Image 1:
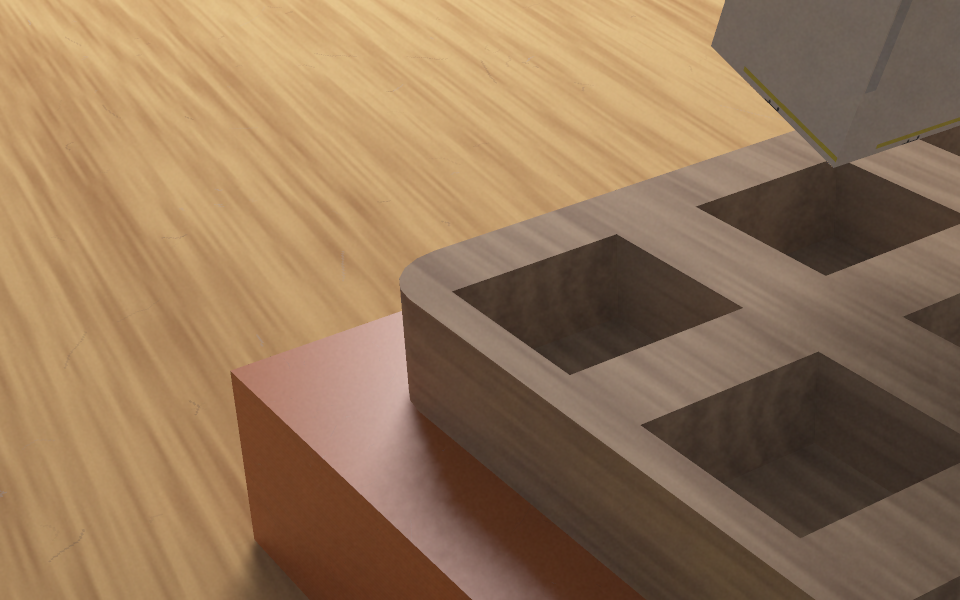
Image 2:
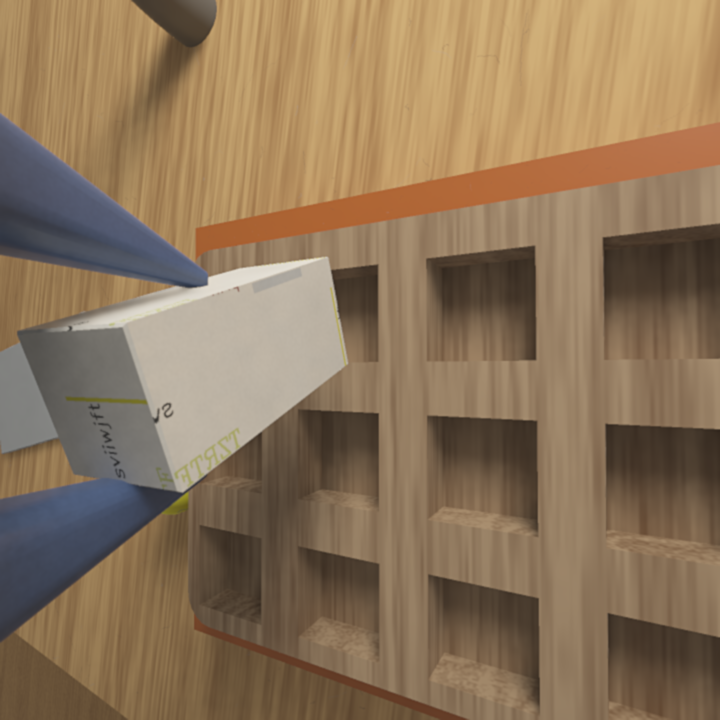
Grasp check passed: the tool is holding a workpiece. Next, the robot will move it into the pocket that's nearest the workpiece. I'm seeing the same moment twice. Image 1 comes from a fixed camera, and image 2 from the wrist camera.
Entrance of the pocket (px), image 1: [831, 212]
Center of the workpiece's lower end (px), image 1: [844, 84]
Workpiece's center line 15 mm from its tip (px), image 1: [873, 7]
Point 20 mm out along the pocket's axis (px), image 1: [837, 99]
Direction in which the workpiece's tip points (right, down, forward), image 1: [-0.15, 0.69, 0.71]
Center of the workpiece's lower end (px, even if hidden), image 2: [294, 314]
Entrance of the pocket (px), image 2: [336, 315]
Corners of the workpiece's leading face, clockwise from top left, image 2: [243, 269], [327, 258], [346, 361], [265, 362]
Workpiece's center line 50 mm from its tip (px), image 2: [162, 378]
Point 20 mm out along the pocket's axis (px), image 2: [302, 309]
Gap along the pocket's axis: 23 mm
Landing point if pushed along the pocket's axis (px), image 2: [334, 321]
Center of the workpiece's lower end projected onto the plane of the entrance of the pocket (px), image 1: [837, 217]

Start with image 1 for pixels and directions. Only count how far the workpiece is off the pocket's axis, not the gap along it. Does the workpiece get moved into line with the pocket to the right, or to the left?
left

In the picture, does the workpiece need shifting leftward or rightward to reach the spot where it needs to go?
It needs shifting leftward.

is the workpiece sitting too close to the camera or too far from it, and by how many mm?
too close to the camera, 2 mm

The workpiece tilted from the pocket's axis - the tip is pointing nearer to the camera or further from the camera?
Further

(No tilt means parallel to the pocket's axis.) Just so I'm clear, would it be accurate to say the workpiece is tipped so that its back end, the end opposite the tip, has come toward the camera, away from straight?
Yes

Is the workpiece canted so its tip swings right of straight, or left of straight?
Left

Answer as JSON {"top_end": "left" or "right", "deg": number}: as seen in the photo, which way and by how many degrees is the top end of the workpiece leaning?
{"top_end": "right", "deg": 15.0}

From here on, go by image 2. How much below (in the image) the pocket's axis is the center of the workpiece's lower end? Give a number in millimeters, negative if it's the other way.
+2
